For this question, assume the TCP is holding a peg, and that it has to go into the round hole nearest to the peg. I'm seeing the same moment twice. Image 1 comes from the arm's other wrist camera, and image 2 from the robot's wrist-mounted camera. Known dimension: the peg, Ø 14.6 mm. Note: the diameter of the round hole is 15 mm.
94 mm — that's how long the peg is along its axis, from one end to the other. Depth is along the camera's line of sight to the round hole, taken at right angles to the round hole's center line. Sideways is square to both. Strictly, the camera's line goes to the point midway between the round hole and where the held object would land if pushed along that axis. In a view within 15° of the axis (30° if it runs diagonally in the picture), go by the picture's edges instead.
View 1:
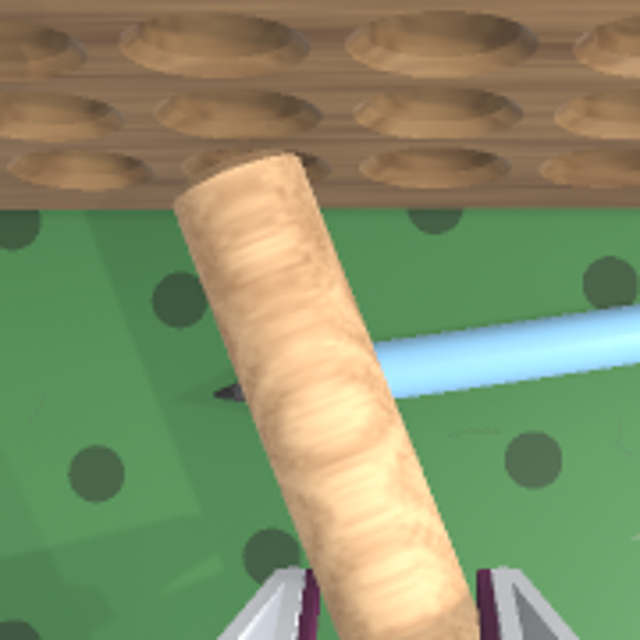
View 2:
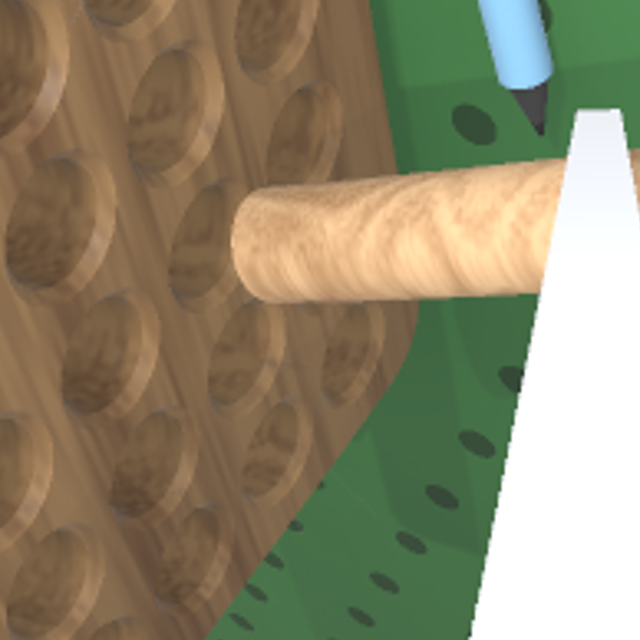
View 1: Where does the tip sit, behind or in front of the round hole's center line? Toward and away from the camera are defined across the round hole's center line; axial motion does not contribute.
behind

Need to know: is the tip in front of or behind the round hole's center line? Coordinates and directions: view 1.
behind

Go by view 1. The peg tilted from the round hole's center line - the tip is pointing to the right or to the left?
left

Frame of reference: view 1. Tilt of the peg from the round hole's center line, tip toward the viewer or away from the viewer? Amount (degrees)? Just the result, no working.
toward, 2 degrees

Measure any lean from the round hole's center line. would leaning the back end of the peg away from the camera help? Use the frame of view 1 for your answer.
no
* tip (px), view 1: [231, 171]
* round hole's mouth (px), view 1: [237, 115]
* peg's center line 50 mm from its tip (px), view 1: [401, 607]
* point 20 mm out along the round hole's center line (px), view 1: [233, 299]
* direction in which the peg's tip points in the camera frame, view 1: [-0.37, -0.92, 0.13]
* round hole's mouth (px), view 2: [214, 245]
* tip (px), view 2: [264, 245]
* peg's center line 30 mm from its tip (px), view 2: [458, 233]
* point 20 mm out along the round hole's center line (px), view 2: [348, 294]
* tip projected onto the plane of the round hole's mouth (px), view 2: [231, 233]
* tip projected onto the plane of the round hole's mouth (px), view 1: [233, 125]
